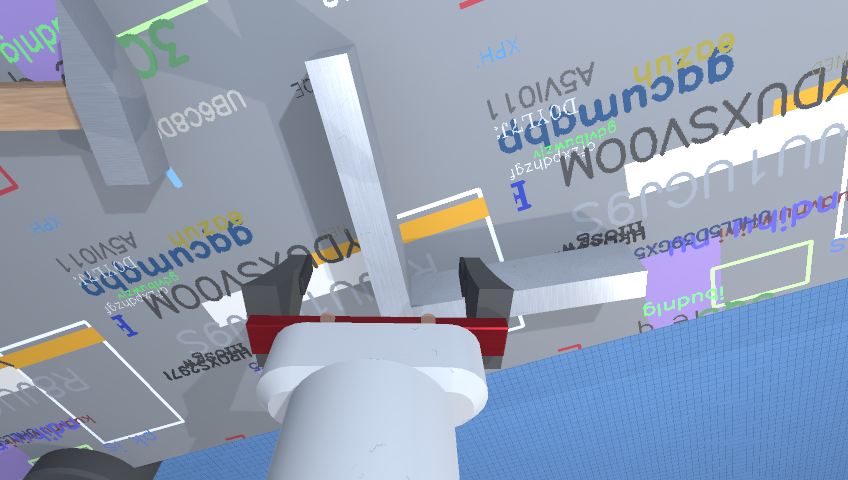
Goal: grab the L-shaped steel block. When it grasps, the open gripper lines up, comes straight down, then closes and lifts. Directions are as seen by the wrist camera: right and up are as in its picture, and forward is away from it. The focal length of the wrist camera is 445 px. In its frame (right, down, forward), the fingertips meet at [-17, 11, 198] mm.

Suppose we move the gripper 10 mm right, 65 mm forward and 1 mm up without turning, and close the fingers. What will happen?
It swings in the fingers, since they grip too far from its center of mass.

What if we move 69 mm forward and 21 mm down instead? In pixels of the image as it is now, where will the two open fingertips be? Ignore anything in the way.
[341, 292] and [449, 293]

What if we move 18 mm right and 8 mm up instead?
[354, 245] and [500, 247]

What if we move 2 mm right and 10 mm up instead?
[317, 239] and [463, 242]
